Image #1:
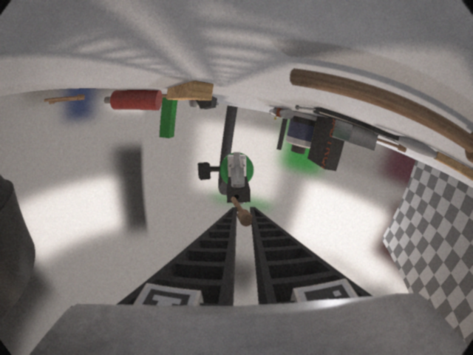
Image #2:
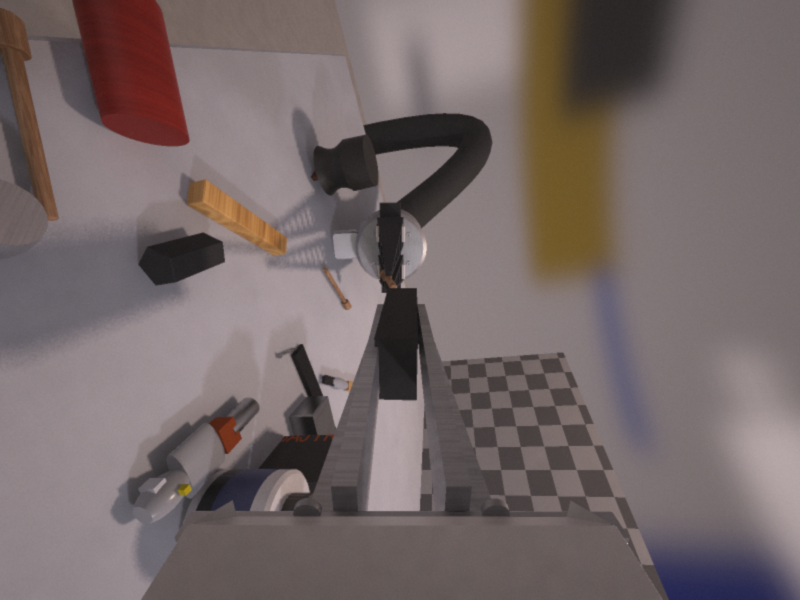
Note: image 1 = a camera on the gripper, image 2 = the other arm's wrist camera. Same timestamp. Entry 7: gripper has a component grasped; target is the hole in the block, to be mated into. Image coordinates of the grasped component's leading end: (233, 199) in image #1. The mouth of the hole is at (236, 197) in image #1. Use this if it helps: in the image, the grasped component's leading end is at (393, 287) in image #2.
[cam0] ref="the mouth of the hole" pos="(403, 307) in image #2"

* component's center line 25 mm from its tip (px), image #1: (236, 204)
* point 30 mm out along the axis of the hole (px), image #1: (236, 207)
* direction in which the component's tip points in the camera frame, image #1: [-0.14, -0.08, 0.99]
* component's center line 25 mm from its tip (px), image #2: (390, 281)
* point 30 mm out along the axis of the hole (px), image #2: (405, 291)
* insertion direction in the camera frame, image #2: [-0.05, 0.34, -0.94]
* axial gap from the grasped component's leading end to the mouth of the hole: 26.4 mm
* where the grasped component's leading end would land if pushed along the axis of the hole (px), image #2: (390, 301)
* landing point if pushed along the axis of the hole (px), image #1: (233, 190)
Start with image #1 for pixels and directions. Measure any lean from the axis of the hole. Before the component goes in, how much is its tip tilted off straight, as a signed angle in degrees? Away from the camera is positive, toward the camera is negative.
+10.0°
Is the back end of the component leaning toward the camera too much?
Yes
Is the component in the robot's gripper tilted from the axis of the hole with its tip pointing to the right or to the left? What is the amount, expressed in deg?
7.7° left
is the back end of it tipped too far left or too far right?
right
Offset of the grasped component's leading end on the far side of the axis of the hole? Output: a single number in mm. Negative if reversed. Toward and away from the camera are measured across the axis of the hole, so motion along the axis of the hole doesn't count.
-7.8
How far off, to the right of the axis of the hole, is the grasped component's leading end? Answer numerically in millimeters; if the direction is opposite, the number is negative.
-3.8
